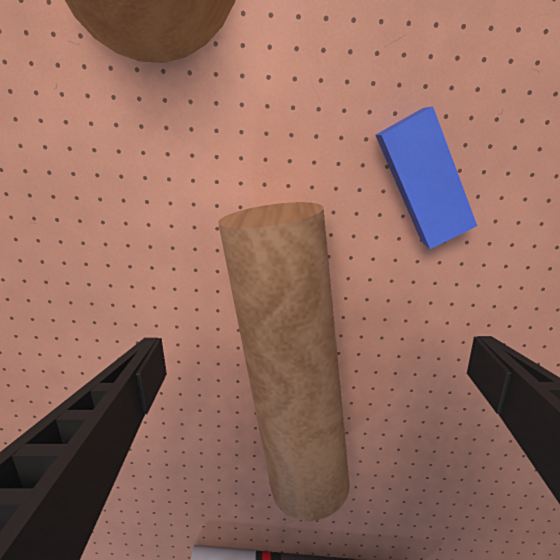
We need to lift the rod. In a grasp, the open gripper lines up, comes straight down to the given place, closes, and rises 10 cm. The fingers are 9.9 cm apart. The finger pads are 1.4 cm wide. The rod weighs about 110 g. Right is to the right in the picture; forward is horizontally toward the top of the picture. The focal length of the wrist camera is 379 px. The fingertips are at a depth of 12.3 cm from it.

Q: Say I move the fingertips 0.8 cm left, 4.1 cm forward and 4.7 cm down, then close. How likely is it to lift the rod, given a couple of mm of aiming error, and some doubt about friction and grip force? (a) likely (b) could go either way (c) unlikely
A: b

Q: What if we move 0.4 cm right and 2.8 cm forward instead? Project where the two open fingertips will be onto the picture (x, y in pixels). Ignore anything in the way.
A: (166, 277) and (499, 274)

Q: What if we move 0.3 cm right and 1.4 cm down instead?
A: (185, 334) and (461, 333)

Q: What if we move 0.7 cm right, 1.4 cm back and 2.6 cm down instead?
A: (204, 349) and (450, 348)
